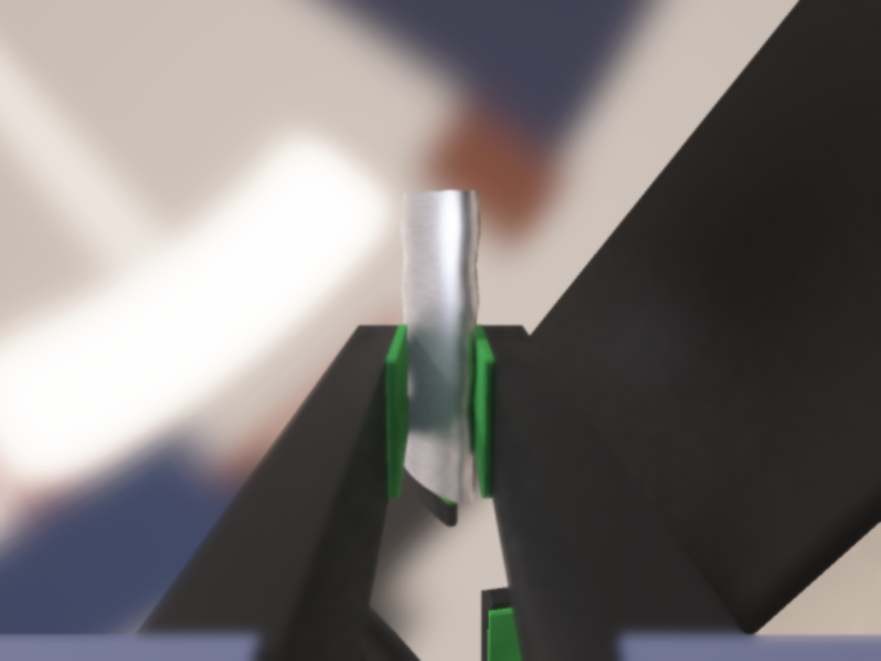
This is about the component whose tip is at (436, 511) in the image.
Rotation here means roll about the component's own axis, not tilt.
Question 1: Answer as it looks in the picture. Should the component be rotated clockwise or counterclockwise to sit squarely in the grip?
clockwise
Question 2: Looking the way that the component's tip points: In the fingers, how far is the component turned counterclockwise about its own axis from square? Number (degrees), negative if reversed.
31
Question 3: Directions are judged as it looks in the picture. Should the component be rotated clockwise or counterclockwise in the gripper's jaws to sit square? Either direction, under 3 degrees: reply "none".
clockwise
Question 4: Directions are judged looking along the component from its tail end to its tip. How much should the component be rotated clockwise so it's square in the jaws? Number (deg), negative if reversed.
31
